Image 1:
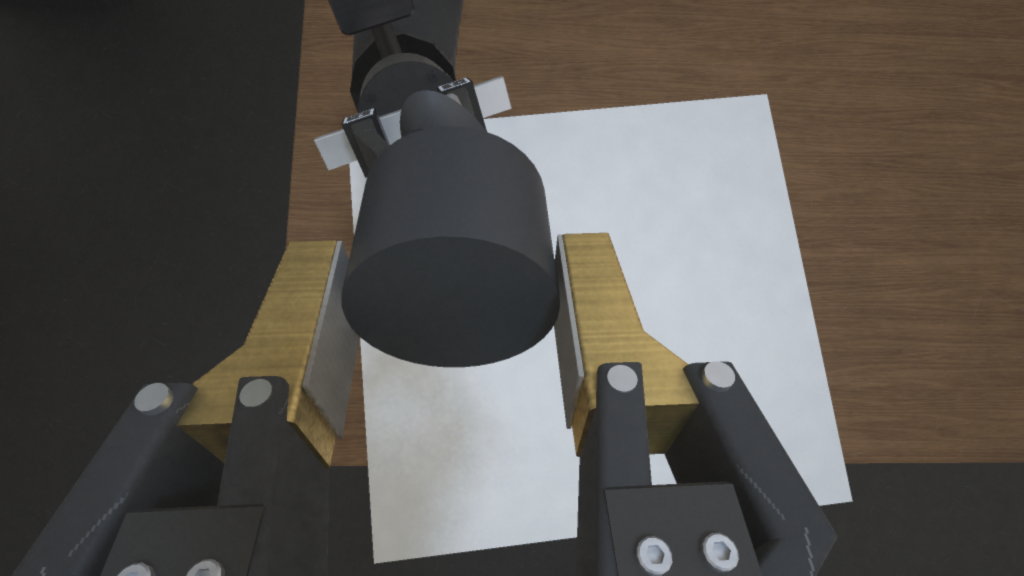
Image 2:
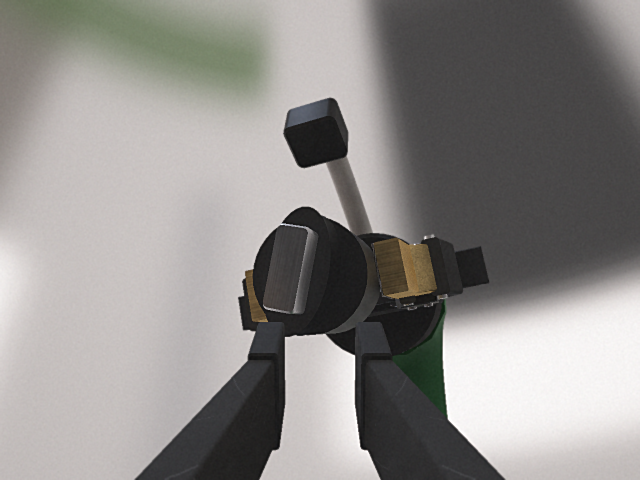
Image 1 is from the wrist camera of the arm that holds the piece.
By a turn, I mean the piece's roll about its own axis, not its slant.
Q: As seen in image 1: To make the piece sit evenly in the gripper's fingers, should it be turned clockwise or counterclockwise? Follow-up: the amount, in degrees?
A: clockwise, 21°

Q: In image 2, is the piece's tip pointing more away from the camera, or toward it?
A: toward
